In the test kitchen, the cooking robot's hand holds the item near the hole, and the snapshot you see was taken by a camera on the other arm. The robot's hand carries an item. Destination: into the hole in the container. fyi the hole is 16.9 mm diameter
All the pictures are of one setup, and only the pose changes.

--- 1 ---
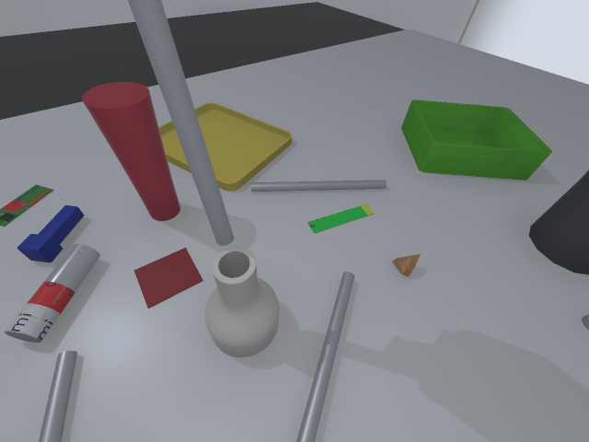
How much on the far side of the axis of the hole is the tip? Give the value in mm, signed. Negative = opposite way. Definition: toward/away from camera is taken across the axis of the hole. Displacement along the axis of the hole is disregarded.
16.0
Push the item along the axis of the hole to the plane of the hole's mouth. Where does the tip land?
[225, 242]
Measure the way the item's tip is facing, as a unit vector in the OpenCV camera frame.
[0.09, 0.77, 0.63]

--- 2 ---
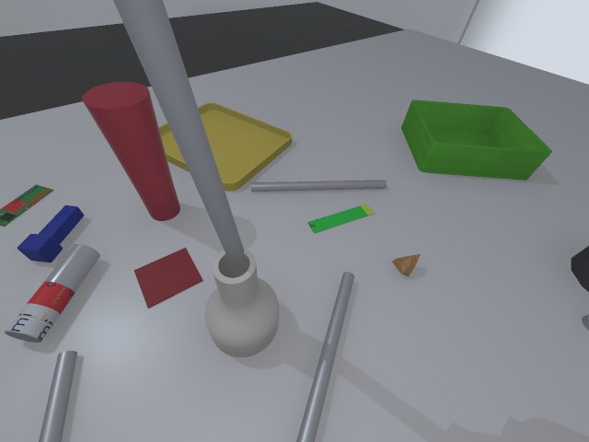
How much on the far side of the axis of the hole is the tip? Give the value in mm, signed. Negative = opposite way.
7.4
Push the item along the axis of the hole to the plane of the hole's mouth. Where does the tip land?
[235, 252]
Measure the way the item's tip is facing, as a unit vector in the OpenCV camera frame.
[0.01, 0.58, 0.81]

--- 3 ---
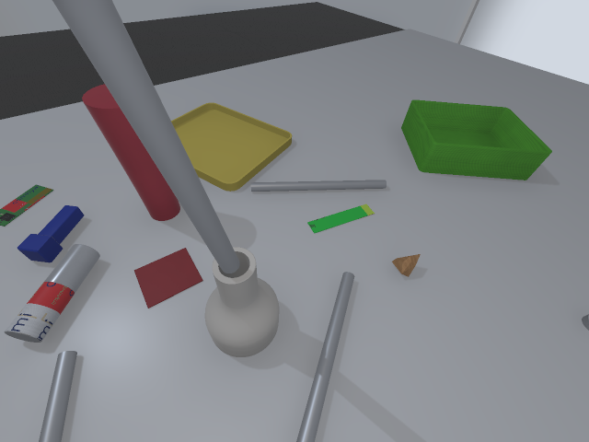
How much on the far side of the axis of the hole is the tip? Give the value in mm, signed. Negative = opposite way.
-1.8
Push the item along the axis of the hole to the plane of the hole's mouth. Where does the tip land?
[231, 267]
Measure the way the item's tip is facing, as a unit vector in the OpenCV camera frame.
[0.07, 0.59, 0.80]

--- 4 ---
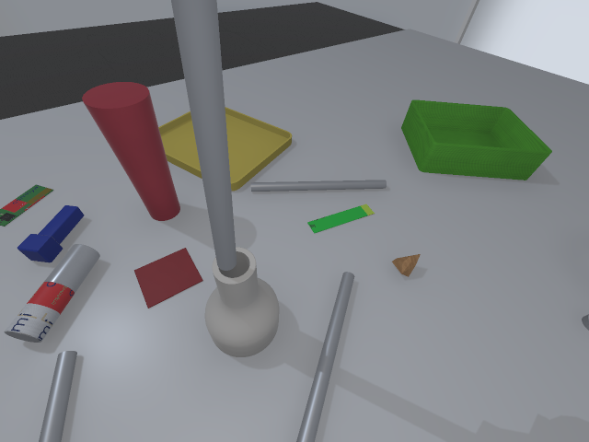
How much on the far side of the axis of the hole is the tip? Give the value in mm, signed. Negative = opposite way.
-1.5
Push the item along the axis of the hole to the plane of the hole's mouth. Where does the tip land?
[228, 267]
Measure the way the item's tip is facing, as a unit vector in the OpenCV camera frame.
[-0.11, 0.66, 0.74]

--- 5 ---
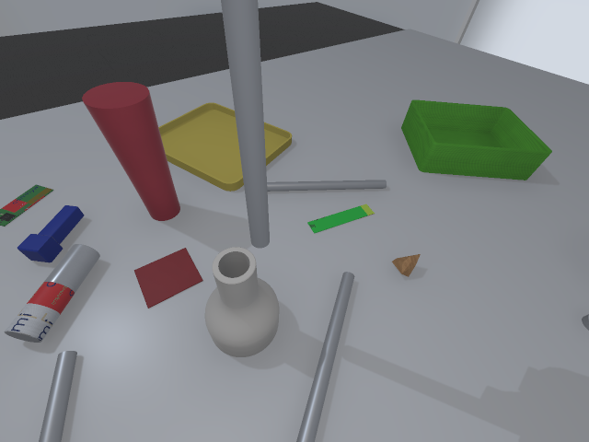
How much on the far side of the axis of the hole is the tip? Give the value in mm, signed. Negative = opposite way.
4.6
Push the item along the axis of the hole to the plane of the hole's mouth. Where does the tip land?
[261, 253]
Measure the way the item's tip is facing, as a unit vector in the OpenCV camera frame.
[-0.03, 0.71, 0.71]

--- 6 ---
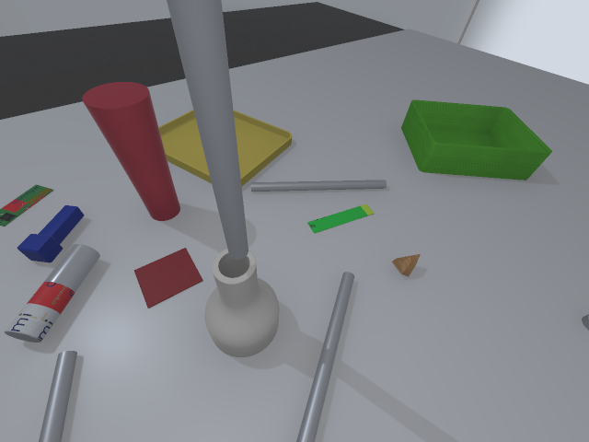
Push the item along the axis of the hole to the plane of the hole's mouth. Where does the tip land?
[240, 264]
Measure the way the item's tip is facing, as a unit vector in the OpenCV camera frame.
[-0.09, 0.54, 0.83]

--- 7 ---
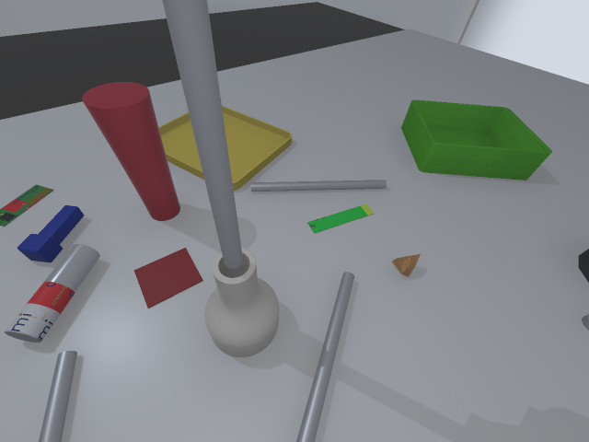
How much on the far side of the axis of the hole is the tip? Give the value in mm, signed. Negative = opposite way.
0.0
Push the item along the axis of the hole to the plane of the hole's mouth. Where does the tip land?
[234, 264]
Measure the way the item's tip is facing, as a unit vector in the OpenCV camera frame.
[-0.06, 0.66, 0.75]

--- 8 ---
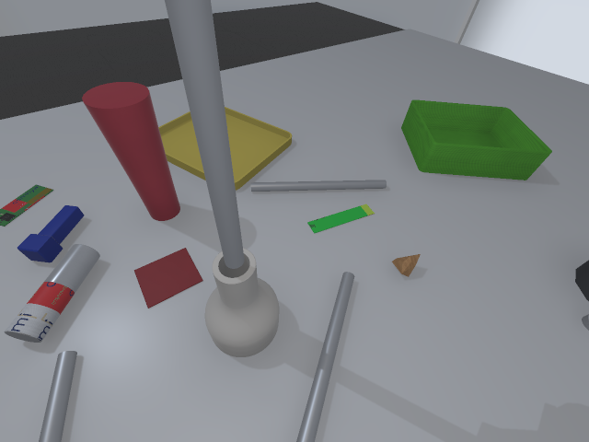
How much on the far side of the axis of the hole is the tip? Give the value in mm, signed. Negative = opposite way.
-2.9
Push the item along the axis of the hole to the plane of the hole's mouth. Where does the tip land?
[236, 268]
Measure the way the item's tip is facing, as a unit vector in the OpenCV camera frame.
[-0.06, 0.66, 0.75]
